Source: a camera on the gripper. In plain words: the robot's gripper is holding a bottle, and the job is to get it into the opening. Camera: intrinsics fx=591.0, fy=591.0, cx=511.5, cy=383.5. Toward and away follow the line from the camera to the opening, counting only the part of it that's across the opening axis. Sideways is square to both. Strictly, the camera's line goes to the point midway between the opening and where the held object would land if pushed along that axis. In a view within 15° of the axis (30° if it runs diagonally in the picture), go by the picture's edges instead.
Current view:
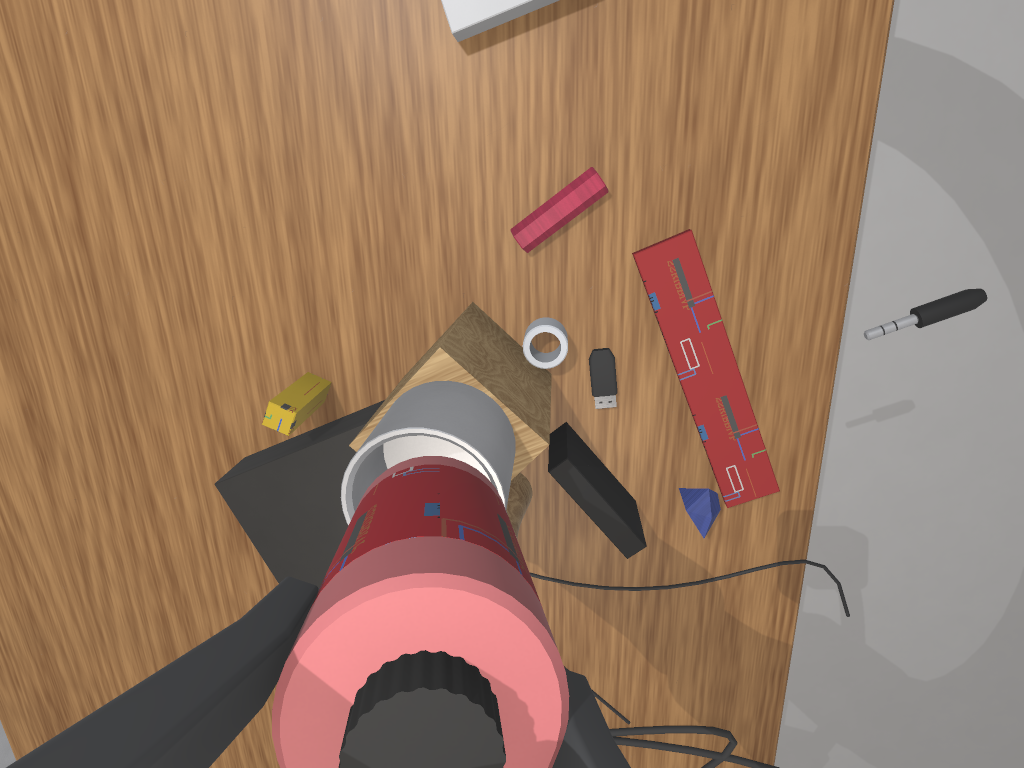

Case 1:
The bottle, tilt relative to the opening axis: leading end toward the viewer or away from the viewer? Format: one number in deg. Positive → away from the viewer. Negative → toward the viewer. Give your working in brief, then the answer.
Leading end at (431, 529)
50 mm back along its center line: (429, 585)
If it were straight, that would be at (398, 621)
The difference has a component of 39.0 px toward the viewer
At about 2.72 px/mm, that's 39.0 / 2.72 = 14.3 mm
Its tail end leans asin(14.3 / 50) = 17° that way, so its leading end points away from the viewer
So: +17

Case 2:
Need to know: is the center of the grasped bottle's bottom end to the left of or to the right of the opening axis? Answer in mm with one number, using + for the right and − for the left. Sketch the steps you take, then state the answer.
Leading end at (431, 529), opening at (422, 505)
Gap along the axis ≈ 15.0 mm
Pushed straight in, it lands at (439, 508)
Its miss has a component of 16.9 px to the right
Scale that way ≈ 2.47 px/mm
Offset = 16.9 / 2.47 = 6.8 mm
So: +6.8

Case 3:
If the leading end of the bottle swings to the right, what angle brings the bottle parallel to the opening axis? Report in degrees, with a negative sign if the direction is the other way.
+5

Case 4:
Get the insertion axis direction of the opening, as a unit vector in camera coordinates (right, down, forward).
[0.07, -0.32, 0.94]

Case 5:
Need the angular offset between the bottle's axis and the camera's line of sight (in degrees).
19
